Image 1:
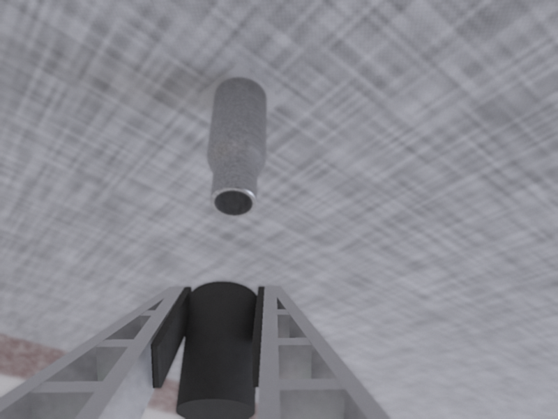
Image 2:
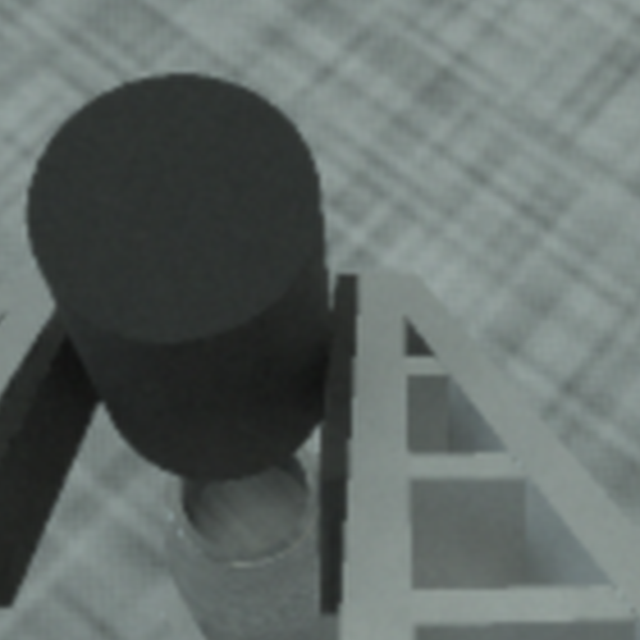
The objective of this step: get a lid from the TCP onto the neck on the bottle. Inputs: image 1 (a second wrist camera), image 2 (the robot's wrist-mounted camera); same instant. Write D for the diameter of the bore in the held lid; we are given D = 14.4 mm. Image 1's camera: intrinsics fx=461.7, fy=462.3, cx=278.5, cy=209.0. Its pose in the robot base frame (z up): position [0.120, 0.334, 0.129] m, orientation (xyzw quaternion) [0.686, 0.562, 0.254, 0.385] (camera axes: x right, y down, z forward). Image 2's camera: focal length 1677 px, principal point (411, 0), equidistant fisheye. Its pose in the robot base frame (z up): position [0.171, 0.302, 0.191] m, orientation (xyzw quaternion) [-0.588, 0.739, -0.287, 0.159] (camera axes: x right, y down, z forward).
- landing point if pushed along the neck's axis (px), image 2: (252, 490)
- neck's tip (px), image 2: (243, 490)
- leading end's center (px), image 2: (217, 369)

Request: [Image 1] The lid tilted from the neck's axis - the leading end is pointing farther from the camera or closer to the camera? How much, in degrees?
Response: 0 deg
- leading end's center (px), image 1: (224, 298)
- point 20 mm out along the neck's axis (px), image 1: (229, 260)

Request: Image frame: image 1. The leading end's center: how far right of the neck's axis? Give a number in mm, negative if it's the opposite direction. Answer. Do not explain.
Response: -0.7

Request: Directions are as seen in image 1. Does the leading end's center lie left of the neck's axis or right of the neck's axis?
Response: left
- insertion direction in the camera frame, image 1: [-0.01, -0.76, 0.65]
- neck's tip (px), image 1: (233, 203)
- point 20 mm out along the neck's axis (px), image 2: (222, 419)
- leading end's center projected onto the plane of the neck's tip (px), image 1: (231, 203)
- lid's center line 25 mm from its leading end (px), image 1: (216, 401)
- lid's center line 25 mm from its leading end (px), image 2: (176, 219)

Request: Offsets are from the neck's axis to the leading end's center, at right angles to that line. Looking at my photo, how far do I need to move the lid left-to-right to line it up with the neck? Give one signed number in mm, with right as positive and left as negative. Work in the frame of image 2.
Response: -0.7 mm

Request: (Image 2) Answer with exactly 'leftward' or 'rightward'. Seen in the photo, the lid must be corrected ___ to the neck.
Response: leftward
